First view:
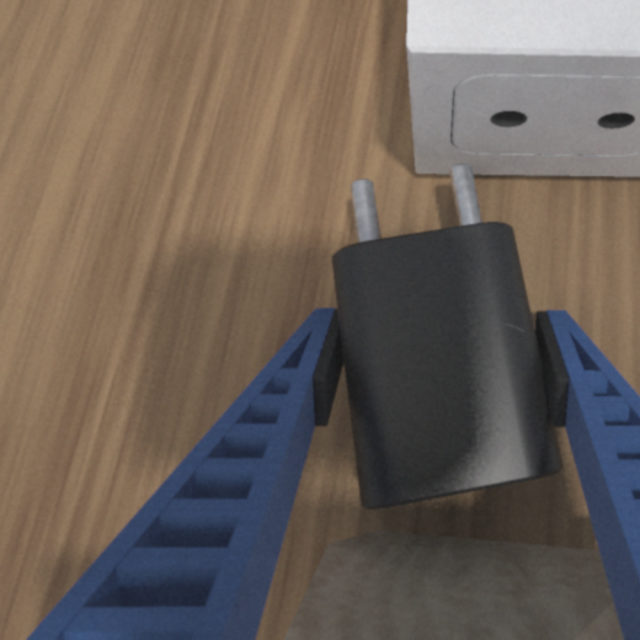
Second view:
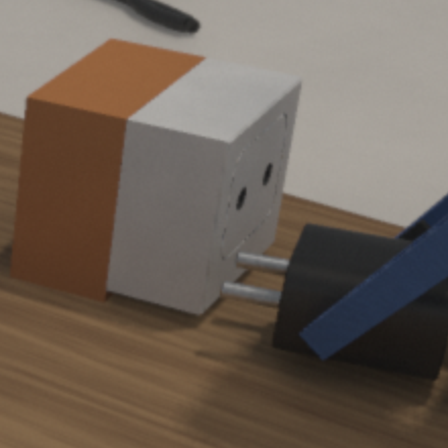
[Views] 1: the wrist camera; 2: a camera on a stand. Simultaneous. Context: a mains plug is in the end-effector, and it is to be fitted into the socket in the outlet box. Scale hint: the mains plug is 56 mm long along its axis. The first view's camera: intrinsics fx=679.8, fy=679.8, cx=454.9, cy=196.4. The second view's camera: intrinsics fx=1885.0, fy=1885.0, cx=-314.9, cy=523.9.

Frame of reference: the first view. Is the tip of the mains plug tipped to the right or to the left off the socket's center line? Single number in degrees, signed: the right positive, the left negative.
-10
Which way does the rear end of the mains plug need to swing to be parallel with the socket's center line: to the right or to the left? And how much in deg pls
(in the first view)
left, 10°
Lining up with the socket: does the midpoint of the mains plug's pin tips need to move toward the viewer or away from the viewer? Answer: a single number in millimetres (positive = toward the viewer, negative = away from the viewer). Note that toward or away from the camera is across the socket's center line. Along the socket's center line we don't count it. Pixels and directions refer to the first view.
11
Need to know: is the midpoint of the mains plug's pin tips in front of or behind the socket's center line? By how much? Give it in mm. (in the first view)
behind, 11 mm
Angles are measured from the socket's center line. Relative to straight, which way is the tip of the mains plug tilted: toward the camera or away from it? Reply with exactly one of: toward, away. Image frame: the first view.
toward
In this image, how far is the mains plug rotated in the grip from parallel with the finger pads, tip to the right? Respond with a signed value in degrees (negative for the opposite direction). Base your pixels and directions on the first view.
-10
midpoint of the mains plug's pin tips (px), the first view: (411, 174)
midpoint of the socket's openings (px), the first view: (562, 120)
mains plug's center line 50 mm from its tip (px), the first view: (456, 449)
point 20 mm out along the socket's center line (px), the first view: (568, 228)
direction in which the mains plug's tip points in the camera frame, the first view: [-0.17, -0.93, 0.32]
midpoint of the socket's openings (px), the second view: (254, 186)
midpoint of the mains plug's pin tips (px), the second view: (229, 273)
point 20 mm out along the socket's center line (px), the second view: (328, 203)
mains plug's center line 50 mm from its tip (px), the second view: (430, 311)
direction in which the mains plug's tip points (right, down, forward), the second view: [-0.91, -0.24, 0.35]
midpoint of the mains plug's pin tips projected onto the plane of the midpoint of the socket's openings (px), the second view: (208, 268)
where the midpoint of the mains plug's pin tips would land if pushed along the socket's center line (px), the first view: (411, 147)
